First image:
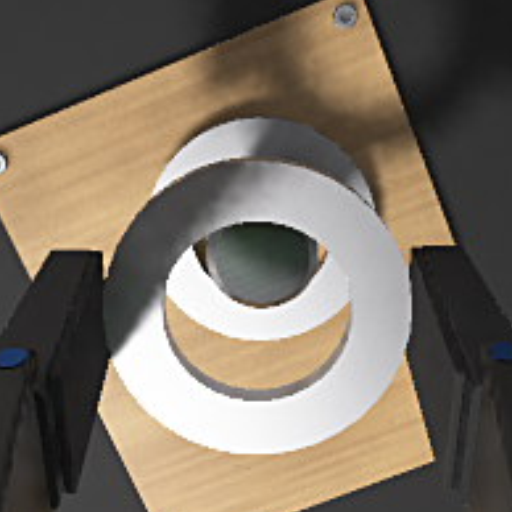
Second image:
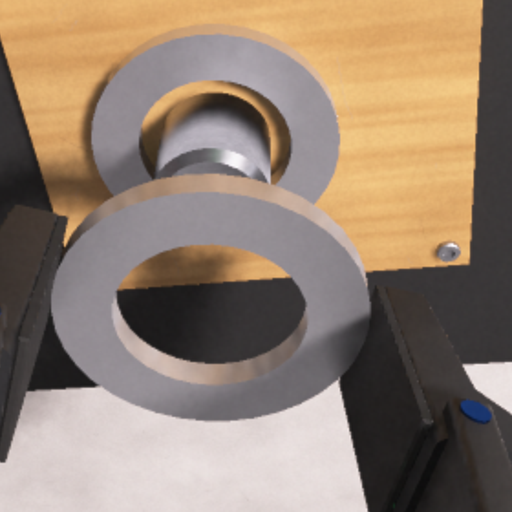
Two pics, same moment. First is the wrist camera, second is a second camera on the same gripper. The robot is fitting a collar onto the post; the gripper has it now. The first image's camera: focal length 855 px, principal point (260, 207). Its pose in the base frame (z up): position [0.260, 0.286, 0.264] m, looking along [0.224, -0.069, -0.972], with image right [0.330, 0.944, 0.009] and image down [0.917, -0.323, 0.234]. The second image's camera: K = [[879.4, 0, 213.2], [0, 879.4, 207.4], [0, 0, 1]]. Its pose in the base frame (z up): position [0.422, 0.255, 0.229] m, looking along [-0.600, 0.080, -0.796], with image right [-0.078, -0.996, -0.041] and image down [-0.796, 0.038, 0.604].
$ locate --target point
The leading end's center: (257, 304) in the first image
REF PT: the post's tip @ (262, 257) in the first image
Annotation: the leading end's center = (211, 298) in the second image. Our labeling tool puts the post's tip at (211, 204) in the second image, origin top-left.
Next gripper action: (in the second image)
It's lined up and straight, so guide it straight on.
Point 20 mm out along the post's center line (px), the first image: (263, 287)
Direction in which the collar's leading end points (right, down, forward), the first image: [0.00, -0.22, 0.97]
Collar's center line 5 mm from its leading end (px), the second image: (210, 318)
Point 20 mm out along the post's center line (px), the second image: (206, 266)
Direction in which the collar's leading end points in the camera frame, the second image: [0.04, -0.61, 0.79]
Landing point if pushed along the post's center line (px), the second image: (217, 204)
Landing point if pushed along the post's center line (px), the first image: (256, 259)
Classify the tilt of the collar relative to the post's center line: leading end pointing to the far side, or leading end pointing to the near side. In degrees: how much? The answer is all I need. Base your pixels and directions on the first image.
1° to the far side
